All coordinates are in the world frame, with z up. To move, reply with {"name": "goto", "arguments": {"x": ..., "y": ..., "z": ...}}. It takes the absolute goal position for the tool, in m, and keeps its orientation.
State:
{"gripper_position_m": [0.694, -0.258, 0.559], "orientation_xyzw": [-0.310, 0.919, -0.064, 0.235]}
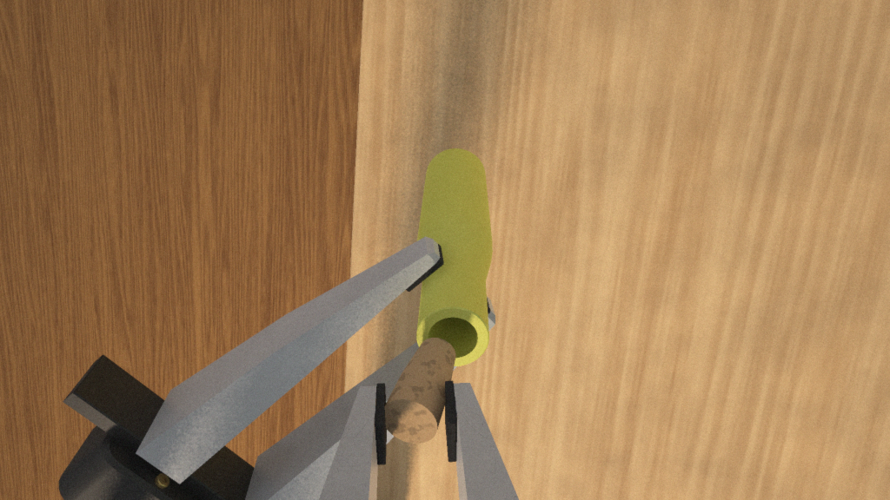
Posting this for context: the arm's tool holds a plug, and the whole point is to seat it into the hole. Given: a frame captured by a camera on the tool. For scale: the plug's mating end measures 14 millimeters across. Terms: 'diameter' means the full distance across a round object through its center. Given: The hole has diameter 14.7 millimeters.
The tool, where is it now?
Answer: [0.694, -0.258, 0.559]
